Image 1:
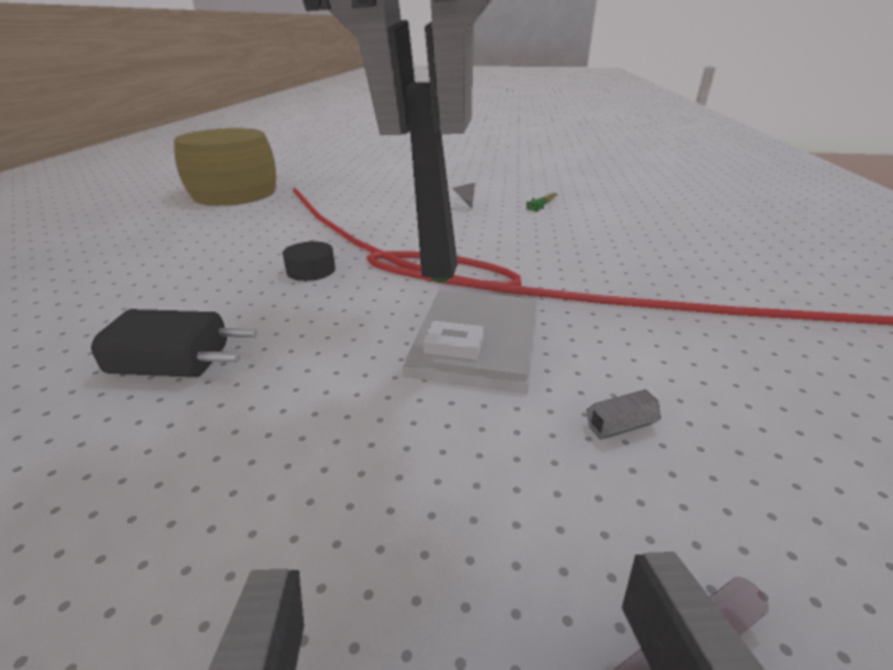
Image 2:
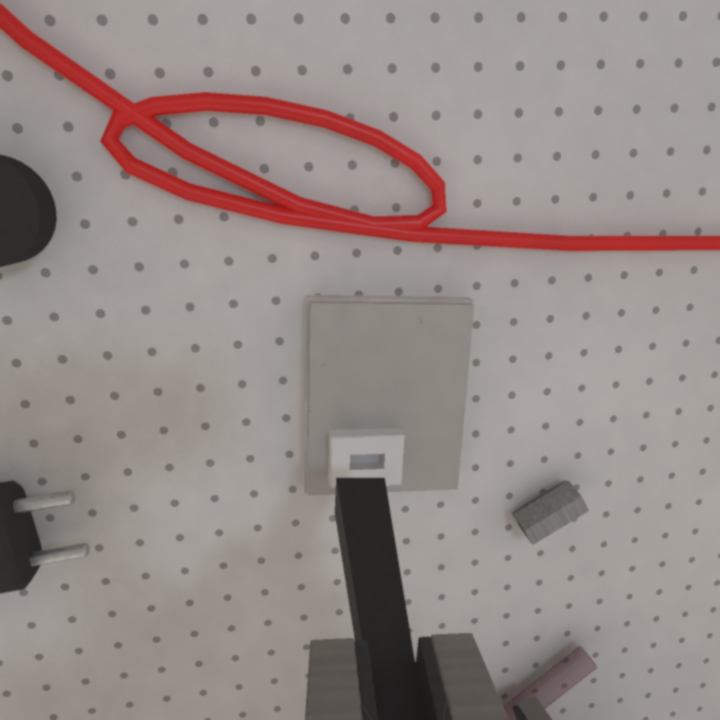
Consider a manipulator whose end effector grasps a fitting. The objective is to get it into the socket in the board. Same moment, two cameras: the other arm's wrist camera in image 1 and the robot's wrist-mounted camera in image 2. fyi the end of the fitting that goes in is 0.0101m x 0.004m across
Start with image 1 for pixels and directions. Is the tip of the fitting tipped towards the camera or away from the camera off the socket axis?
away

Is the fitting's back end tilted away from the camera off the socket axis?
no

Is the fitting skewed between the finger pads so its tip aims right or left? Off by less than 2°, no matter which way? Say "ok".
ok

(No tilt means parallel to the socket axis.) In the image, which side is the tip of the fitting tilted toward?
Right

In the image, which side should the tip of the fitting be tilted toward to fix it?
Left

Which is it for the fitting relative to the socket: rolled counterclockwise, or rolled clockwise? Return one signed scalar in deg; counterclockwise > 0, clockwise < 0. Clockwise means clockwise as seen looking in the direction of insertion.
0

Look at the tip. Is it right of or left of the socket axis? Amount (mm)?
left, 5.9 mm

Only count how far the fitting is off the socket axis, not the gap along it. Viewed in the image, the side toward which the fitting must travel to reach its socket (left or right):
Right

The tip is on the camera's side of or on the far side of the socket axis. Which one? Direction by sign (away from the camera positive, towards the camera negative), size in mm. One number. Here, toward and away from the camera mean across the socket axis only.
5.5

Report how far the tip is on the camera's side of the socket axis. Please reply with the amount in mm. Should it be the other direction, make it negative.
-5.5

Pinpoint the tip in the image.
[441, 281]

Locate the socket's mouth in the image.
[454, 333]

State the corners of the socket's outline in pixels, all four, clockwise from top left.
[443, 328], [468, 331], [466, 338], [440, 335]

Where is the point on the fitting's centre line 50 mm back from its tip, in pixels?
[429, 164]

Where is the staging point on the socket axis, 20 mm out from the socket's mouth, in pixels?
[454, 293]

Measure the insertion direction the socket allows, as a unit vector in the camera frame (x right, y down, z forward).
[0.00, 0.83, 0.55]

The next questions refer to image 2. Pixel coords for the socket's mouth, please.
[367, 461]

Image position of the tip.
[357, 484]

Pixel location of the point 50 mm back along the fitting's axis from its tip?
[380, 624]

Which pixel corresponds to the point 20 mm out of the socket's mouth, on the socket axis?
[378, 491]

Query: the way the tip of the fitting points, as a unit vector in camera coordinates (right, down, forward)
[-0.10, -0.37, 0.92]

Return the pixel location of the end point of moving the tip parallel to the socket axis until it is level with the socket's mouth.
[346, 450]

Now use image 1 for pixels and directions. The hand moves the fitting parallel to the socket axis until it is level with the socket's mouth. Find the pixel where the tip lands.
[441, 326]

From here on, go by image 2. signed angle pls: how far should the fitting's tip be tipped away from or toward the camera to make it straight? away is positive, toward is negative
+5°
